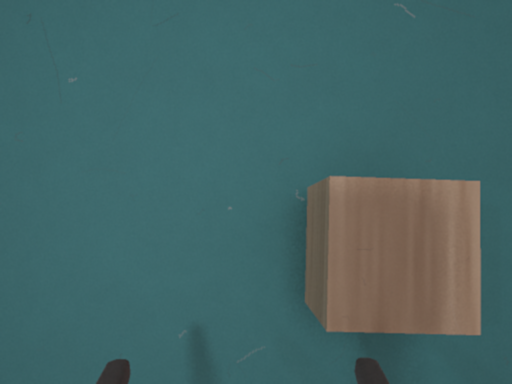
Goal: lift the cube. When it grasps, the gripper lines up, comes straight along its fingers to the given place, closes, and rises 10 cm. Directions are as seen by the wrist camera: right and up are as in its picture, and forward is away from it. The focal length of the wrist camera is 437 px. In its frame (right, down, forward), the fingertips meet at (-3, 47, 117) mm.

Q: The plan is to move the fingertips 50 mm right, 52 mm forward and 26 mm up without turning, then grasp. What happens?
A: It's held firmly, and lifts cleanly.

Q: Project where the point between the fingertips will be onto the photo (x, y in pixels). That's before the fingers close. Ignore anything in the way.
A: (375, 244)

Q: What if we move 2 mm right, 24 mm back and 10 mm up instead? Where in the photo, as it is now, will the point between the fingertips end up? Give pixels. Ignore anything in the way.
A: (251, 368)

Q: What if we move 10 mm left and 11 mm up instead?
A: (206, 324)
